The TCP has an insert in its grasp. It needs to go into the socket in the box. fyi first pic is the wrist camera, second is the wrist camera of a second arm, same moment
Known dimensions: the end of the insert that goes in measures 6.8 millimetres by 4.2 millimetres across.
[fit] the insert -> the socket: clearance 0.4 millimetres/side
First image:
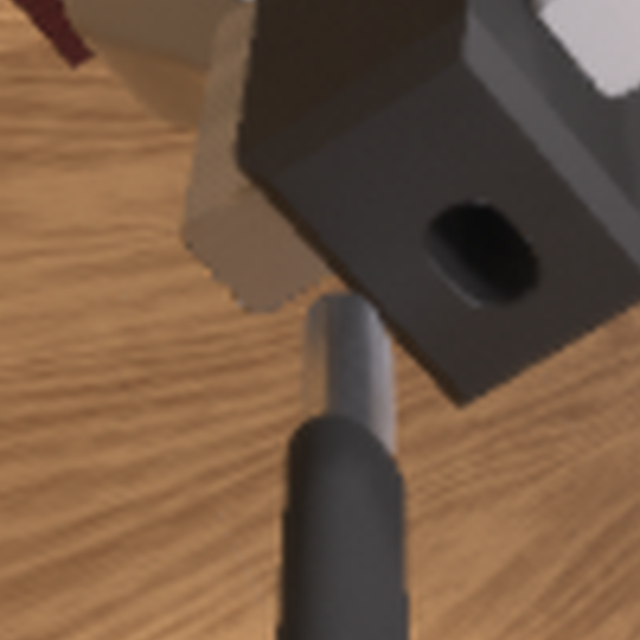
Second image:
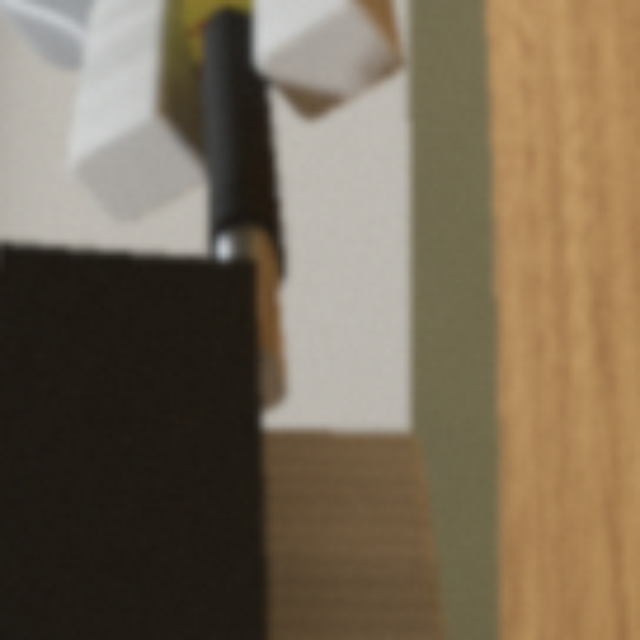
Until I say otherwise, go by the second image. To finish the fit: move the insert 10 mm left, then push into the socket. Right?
Not yet. Twist the insert 16° counterclockwise, as seen from its tail end. Then make that move, and push it straight in.
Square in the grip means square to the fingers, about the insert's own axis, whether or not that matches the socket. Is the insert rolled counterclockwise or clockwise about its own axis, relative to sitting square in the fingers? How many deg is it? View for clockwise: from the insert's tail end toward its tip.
counterclockwise, 23°
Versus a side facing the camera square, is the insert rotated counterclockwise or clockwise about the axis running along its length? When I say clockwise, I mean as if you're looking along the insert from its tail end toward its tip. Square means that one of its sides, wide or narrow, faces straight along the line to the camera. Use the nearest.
clockwise
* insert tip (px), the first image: [349, 333]
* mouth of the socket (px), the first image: [482, 256]
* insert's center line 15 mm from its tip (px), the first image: [346, 489]
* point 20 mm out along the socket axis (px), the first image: [489, 466]
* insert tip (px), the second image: [255, 381]
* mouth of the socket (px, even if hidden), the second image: [118, 377]
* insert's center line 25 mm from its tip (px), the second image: [242, 179]
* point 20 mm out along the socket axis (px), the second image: [130, 209]
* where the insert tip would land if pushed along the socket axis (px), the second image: [255, 383]
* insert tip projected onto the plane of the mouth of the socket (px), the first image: [349, 331]
